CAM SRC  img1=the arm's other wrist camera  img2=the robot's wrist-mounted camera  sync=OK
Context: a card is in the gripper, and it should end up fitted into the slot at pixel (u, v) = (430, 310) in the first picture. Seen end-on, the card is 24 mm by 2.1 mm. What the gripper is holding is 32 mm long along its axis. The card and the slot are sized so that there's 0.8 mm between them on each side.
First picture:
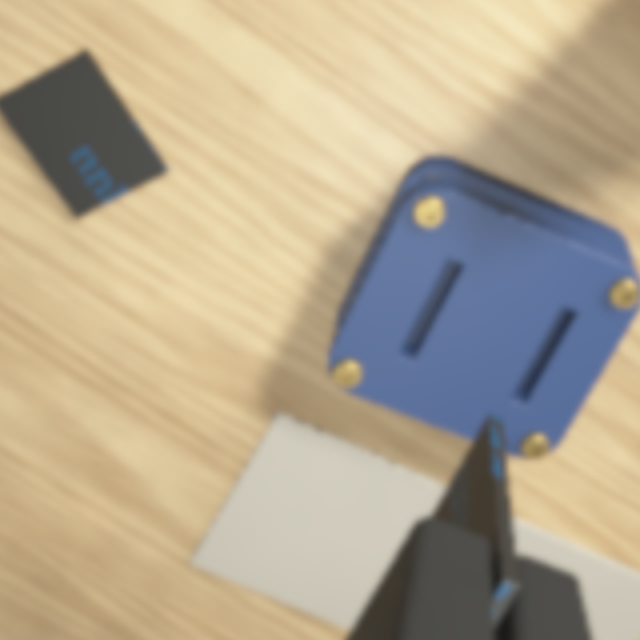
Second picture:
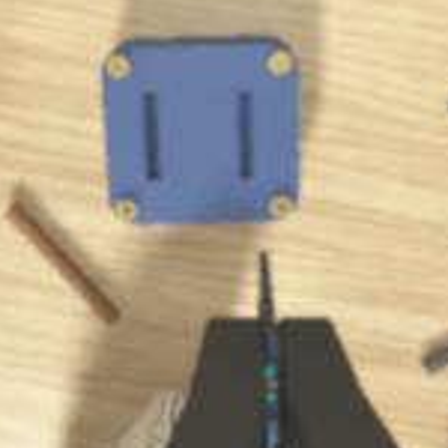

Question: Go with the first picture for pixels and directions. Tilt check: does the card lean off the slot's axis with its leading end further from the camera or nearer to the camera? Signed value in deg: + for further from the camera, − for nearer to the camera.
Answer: 2
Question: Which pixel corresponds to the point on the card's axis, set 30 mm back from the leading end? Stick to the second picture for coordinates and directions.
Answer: (270, 395)
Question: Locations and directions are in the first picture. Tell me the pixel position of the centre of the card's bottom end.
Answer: (457, 481)
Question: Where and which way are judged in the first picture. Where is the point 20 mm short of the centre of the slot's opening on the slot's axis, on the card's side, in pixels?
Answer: (428, 364)
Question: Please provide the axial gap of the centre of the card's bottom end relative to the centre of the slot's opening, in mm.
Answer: 73.4 mm
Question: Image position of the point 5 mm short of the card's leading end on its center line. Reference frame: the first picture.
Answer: (458, 504)
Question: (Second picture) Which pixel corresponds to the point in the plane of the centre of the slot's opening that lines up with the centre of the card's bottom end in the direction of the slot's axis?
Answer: (252, 191)
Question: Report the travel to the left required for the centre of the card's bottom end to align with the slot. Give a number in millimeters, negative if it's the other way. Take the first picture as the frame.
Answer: 5.3
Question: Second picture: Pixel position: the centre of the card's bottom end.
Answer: (262, 305)
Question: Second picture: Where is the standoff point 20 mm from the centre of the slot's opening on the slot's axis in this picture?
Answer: (246, 153)
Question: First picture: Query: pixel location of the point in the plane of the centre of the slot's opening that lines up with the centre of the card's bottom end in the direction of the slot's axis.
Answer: (457, 241)
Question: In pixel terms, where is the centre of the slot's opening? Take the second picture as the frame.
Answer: (245, 134)
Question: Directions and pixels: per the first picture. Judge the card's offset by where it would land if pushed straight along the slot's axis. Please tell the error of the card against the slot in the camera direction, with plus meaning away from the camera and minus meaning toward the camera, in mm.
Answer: -16.5 mm
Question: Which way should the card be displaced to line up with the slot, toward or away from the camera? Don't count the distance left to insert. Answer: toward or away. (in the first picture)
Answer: away
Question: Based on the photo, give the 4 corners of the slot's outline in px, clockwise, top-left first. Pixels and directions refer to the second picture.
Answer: (238, 91), (250, 90), (252, 177), (239, 177)
